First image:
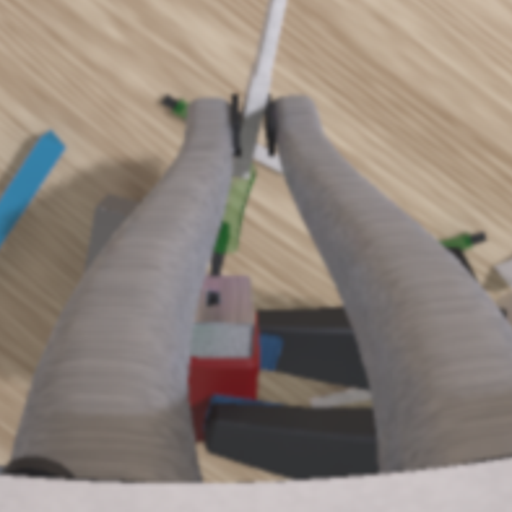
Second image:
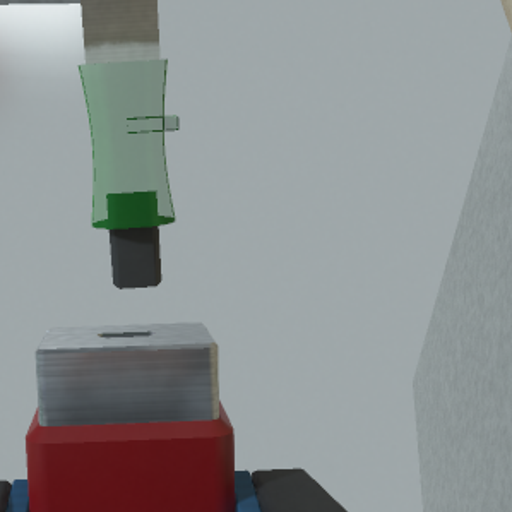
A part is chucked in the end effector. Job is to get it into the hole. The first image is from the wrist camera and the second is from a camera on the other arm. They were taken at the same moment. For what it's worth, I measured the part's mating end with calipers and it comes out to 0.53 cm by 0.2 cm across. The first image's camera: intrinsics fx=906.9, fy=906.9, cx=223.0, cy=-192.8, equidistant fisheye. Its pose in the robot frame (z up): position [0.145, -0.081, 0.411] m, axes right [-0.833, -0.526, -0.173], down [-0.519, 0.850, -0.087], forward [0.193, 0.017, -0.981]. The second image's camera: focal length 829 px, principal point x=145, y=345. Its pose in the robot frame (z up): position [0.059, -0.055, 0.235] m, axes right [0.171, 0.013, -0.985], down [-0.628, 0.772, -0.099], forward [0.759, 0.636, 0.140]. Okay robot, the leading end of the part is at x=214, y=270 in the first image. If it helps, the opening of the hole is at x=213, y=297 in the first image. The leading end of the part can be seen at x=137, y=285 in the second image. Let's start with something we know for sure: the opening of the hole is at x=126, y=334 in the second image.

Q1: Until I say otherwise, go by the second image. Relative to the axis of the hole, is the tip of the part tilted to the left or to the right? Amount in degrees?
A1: Right, 2°
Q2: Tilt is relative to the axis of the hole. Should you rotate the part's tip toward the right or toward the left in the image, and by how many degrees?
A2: Toward the left, 2°
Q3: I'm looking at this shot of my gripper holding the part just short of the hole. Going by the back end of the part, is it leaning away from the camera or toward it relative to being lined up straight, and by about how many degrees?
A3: Toward the camera, 9°
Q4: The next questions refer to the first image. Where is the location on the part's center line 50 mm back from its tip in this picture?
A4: x=270, y=32
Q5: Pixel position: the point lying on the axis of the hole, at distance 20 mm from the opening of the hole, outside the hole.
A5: x=217, y=208
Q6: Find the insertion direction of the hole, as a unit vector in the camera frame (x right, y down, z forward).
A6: [-0.04, 1.00, 0.03]
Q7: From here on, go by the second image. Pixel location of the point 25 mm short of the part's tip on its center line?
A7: x=121, y=40
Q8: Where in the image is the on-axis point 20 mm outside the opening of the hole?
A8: x=119, y=147
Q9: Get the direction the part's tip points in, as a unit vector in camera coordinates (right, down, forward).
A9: [0.06, 0.94, 0.33]
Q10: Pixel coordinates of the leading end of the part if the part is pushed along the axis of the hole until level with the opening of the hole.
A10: x=139, y=334
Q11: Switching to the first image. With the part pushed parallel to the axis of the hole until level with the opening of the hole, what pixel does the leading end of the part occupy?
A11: x=213, y=293
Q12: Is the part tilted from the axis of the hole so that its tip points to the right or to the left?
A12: Left
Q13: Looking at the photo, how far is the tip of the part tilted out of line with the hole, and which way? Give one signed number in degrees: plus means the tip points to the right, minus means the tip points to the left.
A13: -9°
